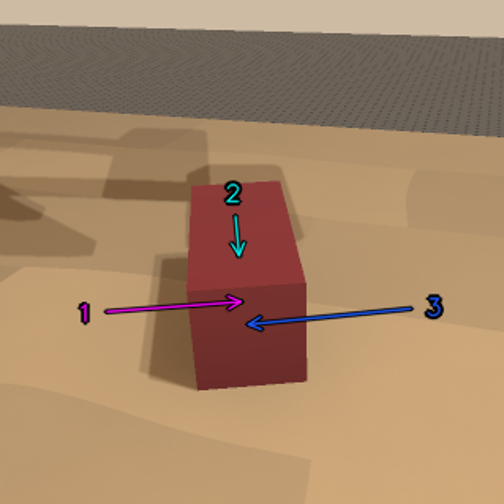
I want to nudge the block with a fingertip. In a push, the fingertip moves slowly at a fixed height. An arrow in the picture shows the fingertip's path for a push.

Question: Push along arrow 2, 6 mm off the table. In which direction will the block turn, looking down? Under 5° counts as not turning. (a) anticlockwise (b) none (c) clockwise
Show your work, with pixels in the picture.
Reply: The push goes from [235, 216] to [239, 255].
In the picture, it goes mostly down.
The center of mass is at [243, 273]. Projected to the push's height, it's at [244, 296].
The push's line passes through the center of mass.
Pushing down, through the center of mass, slides it with almost no turn.
Answer: b
